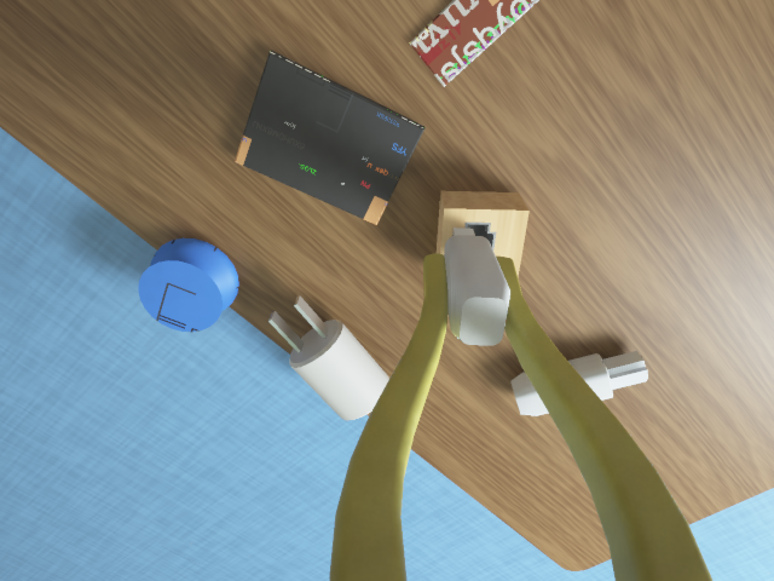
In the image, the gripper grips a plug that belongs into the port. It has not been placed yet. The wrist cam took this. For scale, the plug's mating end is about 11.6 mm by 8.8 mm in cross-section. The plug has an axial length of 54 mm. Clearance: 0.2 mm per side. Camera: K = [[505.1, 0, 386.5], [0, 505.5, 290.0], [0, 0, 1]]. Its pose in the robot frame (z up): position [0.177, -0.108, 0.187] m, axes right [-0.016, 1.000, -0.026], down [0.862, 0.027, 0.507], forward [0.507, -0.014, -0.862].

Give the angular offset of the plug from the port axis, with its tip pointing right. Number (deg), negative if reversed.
-1.1

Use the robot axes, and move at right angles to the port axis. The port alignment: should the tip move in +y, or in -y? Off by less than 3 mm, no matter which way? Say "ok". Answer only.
+y

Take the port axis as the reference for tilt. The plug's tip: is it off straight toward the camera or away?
Away, by 4.4°.

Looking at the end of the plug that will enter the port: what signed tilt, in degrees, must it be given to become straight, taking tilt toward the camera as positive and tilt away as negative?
4.4°

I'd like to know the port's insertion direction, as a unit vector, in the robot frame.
[0.00, 0.00, -1.00]

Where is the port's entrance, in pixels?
[476, 240]

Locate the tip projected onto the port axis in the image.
[476, 242]

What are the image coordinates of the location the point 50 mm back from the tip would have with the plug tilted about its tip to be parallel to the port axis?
[480, 328]

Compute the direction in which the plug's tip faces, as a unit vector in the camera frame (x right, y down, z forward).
[0.03, -0.44, 0.90]

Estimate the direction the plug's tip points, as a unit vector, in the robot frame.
[0.08, 0.01, -1.00]

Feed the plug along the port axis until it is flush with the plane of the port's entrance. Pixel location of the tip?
[460, 242]

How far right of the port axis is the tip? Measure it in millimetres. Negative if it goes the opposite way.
-5.1

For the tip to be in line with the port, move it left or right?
right

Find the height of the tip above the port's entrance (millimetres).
1.3 mm

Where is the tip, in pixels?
[461, 244]

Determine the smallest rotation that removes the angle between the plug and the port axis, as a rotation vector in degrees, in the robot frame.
[0, 4, 0]
